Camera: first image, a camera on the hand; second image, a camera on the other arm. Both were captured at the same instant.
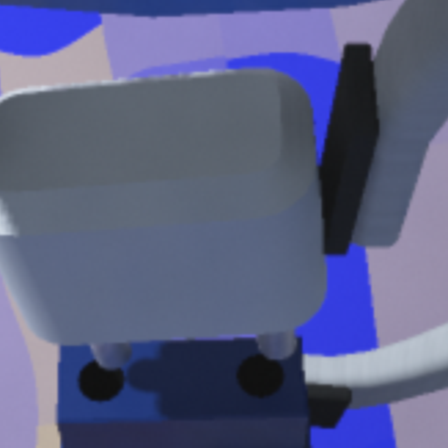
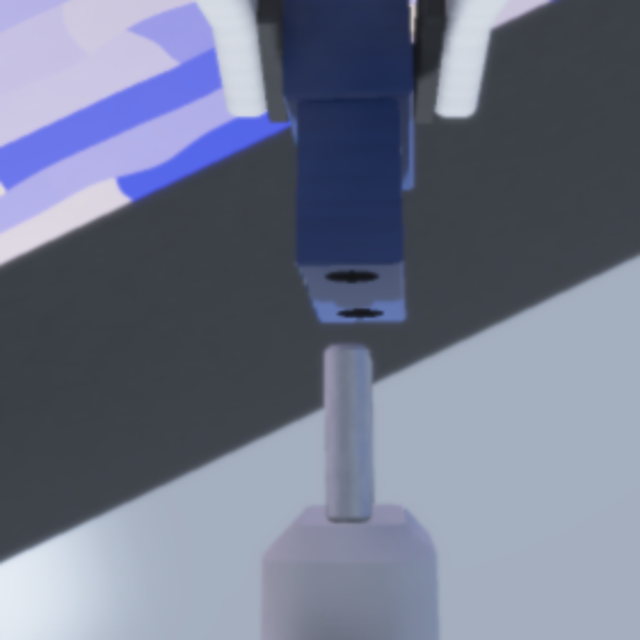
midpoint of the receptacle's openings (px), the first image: [180, 377]
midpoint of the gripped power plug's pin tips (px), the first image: [195, 349]
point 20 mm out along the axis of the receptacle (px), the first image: [174, 297]
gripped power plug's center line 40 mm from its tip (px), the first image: [137, 152]
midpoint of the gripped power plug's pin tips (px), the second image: [350, 351]
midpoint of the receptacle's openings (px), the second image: [356, 296]
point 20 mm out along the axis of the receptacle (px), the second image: [358, 490]
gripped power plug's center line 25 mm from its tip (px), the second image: [353, 609]
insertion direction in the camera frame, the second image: [0.00, -0.92, 0.39]
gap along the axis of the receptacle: 0.6 cm
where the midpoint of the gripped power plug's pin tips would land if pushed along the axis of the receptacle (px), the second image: [349, 292]
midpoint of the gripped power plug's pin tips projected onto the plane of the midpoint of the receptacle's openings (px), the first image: [196, 372]

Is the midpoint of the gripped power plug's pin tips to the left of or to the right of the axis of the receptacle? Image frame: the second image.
left

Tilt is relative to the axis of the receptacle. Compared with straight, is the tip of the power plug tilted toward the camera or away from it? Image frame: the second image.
The tip is tilted 6° toward the camera.

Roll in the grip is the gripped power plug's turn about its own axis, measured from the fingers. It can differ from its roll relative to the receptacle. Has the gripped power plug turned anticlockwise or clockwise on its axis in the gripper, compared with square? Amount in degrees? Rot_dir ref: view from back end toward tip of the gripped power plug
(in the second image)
0°

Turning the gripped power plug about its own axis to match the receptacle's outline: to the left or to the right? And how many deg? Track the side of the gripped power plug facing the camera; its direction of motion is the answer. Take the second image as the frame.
left, 1°

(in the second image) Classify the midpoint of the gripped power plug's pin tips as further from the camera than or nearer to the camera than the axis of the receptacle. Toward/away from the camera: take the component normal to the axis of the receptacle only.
nearer

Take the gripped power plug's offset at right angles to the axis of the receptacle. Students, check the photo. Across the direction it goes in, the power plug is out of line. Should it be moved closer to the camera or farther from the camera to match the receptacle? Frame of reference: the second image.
Farther
